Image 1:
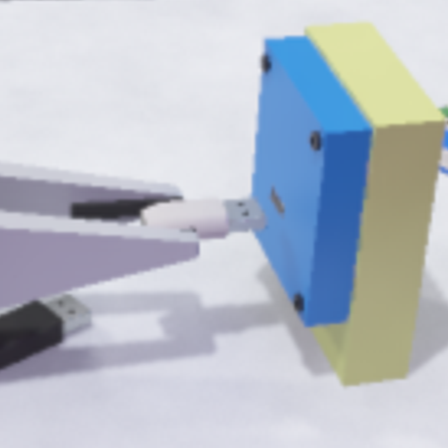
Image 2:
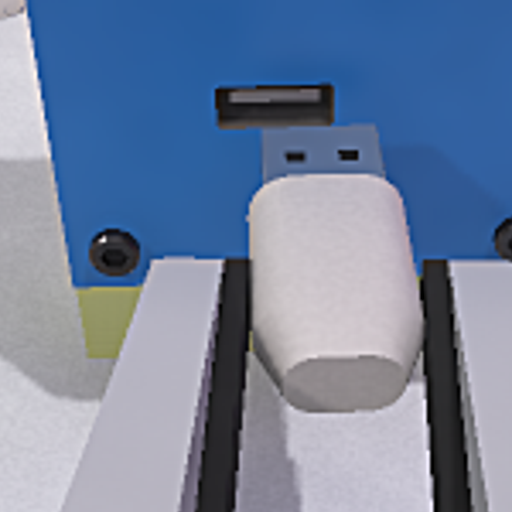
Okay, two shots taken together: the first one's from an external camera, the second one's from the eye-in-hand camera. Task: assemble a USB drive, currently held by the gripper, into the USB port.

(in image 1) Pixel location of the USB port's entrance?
(277,202)
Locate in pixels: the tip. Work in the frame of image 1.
(260,213)
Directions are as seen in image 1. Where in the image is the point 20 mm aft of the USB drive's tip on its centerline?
(197,219)
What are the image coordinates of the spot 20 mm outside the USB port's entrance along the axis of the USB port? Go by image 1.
(214,208)
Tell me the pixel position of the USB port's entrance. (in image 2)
(275,107)
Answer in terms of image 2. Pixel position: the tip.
(318,143)
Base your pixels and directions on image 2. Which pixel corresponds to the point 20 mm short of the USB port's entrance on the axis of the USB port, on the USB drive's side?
(282,216)
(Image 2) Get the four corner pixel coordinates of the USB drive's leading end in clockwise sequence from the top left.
(260,126), (377,123), (375,160), (261,163)
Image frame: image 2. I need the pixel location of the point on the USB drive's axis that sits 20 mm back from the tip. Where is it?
(331,262)
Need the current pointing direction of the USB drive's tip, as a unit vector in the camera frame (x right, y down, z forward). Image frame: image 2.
[-0.08, -0.67, 0.74]
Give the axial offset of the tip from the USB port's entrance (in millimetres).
6.7 mm
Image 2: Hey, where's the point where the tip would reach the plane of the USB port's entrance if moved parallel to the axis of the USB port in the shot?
(315,110)
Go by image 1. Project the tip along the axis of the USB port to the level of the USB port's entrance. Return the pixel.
(281,210)
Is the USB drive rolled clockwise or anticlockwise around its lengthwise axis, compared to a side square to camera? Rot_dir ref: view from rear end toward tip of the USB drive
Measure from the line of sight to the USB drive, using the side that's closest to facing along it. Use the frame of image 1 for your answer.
clockwise
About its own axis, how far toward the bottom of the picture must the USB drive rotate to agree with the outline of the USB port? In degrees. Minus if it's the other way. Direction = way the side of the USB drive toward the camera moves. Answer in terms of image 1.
0
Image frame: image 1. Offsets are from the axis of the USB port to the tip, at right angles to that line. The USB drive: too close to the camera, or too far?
Too close
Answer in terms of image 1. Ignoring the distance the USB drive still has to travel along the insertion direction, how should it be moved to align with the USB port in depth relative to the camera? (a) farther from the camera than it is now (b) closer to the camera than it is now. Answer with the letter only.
a
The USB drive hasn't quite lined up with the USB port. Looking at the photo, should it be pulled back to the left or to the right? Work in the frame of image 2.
It should be pulled back to the left.
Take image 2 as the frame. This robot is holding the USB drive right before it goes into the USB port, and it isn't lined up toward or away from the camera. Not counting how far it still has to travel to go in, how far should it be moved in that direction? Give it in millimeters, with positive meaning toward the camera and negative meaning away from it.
+0.8 mm
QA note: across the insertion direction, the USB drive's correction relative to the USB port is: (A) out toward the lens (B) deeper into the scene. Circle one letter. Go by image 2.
A
